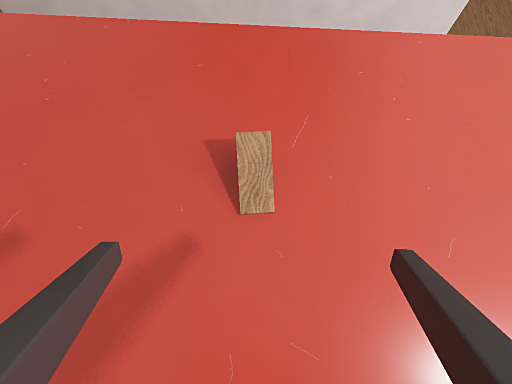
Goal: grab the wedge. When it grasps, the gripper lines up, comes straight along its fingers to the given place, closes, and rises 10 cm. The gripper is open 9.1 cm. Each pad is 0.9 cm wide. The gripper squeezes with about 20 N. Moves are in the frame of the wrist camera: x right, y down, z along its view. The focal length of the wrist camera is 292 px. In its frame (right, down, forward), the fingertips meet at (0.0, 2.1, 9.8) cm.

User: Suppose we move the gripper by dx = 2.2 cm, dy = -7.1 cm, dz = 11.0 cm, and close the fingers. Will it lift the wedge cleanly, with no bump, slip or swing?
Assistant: No
